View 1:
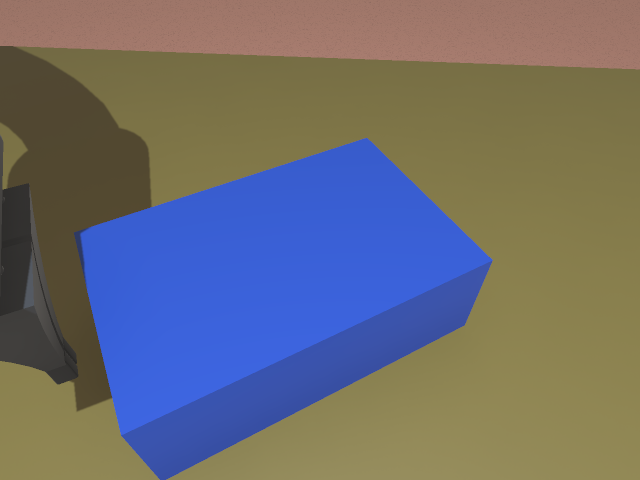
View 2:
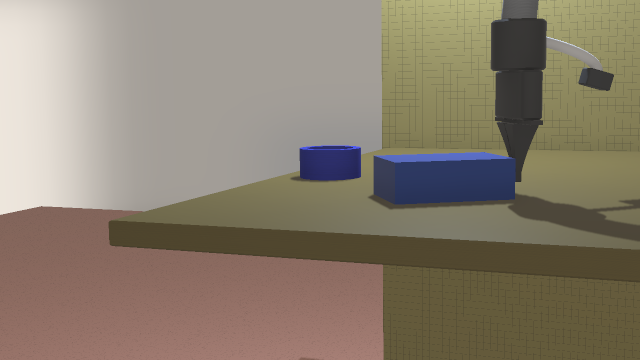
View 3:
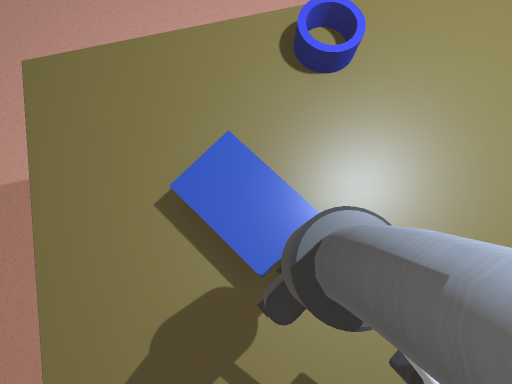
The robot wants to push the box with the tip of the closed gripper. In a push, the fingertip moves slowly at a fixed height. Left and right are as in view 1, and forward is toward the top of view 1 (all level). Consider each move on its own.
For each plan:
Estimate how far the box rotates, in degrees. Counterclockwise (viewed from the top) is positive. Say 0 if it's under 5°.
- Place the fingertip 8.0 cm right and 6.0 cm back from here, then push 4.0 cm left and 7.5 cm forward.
-31
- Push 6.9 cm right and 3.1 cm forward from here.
0
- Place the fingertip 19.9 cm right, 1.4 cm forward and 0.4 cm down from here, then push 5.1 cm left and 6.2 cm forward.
32
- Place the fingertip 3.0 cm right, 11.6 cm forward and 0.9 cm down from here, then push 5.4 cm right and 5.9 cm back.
0
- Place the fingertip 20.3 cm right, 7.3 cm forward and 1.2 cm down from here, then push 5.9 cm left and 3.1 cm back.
-6
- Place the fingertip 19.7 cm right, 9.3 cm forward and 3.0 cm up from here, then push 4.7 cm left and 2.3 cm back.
0
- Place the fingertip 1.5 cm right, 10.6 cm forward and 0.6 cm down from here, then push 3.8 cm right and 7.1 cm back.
24
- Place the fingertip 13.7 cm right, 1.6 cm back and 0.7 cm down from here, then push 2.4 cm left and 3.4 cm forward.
0
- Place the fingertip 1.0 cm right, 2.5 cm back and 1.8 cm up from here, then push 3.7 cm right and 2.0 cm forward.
0
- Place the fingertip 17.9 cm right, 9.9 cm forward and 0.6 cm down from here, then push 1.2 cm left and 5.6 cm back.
-16
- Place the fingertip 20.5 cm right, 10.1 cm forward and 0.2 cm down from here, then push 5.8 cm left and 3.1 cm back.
0
